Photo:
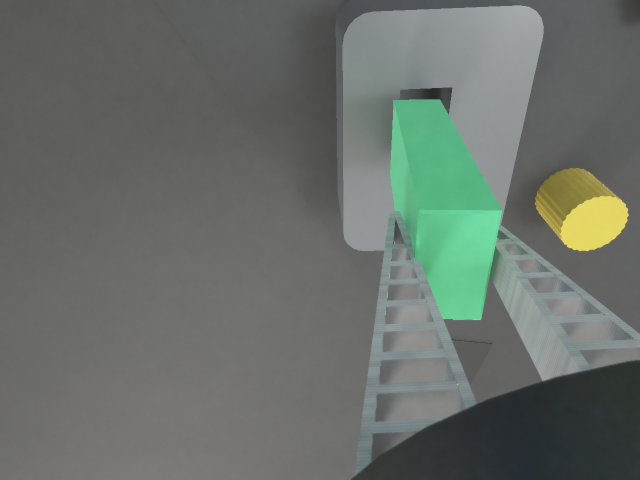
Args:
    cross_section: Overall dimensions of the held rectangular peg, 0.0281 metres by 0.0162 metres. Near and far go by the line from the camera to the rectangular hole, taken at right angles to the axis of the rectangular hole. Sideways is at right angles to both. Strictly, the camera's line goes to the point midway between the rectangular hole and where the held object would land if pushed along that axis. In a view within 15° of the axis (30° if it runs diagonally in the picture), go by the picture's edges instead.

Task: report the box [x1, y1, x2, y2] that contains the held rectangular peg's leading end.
[391, 100, 437, 171]

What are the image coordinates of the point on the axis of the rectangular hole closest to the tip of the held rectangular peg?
(427, 138)

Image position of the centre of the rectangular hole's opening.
(422, 129)

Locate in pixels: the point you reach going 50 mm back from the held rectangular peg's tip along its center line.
(430, 196)

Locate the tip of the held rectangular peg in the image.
(413, 137)

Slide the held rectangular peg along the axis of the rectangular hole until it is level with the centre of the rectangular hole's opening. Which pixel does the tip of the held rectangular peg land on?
(408, 128)

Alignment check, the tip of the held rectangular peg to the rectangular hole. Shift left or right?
Right

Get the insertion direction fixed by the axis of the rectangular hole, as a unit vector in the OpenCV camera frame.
[-0.04, -0.57, 0.82]

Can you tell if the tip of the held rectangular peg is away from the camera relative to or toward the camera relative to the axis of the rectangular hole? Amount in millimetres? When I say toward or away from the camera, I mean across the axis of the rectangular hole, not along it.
Toward, 3.1 mm

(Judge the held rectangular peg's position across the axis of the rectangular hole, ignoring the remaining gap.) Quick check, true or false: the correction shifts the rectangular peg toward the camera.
False

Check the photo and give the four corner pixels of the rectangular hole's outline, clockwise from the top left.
(400, 89), (452, 87), (442, 164), (395, 166)

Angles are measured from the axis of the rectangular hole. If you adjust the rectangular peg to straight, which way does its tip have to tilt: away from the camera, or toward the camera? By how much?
Toward the camera, 6 degrees

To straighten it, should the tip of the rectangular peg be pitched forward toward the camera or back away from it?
The tip should be pitched forward toward the camera.

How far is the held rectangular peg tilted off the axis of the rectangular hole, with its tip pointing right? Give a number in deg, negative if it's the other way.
4

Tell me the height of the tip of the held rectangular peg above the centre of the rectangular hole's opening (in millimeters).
9.1 mm
